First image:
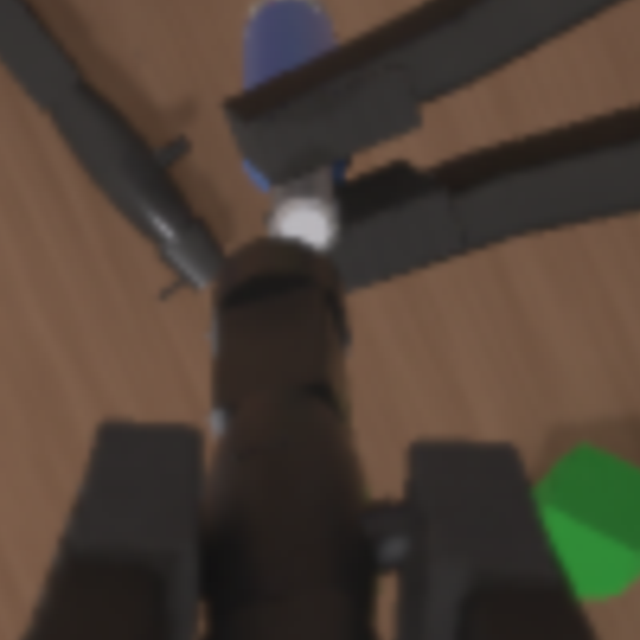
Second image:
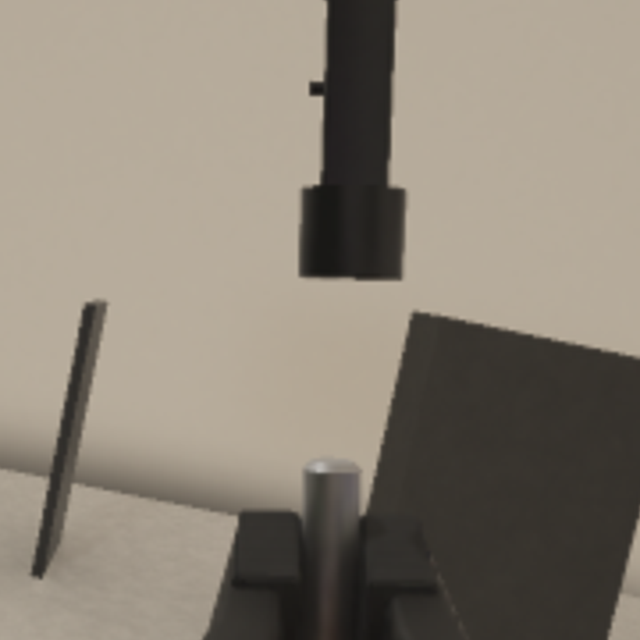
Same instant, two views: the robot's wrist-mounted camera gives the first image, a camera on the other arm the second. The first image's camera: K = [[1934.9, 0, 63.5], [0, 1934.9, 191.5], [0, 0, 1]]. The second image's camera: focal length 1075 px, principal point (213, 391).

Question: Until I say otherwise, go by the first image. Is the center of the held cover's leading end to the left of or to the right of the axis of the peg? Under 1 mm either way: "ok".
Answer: left
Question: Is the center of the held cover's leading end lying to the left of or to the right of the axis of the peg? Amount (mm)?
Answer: left, 3 mm
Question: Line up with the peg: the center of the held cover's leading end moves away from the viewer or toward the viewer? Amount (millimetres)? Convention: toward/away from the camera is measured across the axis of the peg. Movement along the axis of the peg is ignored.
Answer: away, 1 mm
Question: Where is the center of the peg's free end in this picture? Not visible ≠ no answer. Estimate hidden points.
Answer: (304, 231)
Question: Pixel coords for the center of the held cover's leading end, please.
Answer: (278, 297)
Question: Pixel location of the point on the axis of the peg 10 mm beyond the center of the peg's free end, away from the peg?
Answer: (306, 260)
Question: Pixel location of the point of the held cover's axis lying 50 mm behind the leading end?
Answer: (286, 525)
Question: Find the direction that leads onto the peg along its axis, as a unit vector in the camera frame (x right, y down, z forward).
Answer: [0.09, -0.29, 0.95]
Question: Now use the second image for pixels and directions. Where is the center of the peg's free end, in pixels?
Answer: (332, 460)
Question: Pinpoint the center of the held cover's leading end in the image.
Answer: (350, 279)
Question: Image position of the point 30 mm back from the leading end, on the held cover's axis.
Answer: (359, 34)
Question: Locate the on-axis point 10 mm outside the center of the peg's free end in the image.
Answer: (335, 381)
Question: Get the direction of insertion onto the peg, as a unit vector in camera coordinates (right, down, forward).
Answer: [-0.03, 1.00, 0.09]
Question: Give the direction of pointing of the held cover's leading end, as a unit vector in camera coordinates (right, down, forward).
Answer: [-0.03, 1.00, 0.09]
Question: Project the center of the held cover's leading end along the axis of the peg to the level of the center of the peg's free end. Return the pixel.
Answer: (343, 457)
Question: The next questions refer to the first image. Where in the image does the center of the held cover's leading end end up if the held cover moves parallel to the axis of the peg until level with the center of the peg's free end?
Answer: (276, 227)
